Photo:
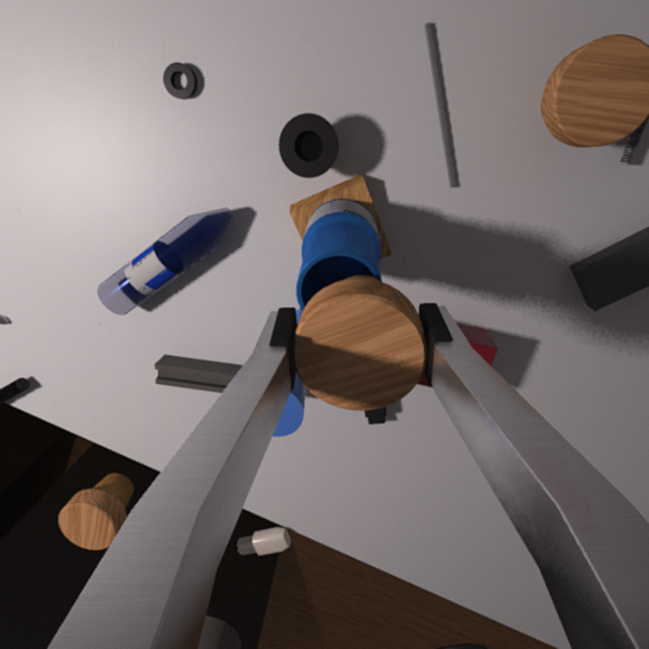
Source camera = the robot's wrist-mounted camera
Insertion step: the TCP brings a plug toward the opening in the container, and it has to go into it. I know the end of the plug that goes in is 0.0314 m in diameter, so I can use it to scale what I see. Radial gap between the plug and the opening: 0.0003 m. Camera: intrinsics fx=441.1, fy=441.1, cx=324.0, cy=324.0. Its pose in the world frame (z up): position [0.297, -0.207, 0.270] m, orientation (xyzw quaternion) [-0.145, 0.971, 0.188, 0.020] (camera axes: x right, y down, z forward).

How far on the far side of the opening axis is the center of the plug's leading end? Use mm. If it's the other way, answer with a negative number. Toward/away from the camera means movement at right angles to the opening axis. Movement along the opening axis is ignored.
4
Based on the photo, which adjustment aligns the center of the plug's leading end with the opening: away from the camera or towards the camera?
towards
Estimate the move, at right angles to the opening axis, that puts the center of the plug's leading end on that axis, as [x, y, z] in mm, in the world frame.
[9.7, -1.2, 0.9]
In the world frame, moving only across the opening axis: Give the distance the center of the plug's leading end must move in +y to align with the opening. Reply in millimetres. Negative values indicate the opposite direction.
-1
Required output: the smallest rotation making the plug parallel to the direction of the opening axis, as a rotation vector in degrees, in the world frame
[0, -3, 0]
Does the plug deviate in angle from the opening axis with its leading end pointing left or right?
right
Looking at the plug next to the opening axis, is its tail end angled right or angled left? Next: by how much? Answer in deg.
3 degrees left
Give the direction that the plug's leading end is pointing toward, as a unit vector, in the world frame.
[0.02, -0.09, -1.00]
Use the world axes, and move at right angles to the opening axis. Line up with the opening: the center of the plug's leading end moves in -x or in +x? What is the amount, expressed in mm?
10 mm +x
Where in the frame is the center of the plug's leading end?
[361, 304]
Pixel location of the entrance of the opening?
[339, 292]
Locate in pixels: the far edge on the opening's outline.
[340, 326]
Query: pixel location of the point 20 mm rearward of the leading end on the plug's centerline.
[360, 325]
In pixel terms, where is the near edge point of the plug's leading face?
[361, 275]
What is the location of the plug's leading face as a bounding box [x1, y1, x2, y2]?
[330, 275, 392, 331]
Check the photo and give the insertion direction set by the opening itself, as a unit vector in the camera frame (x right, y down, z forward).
[0.05, -0.46, 0.89]
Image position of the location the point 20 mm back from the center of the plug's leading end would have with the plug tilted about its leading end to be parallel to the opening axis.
[362, 327]
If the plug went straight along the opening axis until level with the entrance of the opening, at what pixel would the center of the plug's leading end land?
[360, 301]
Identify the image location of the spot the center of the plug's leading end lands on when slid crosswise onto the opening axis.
[339, 295]
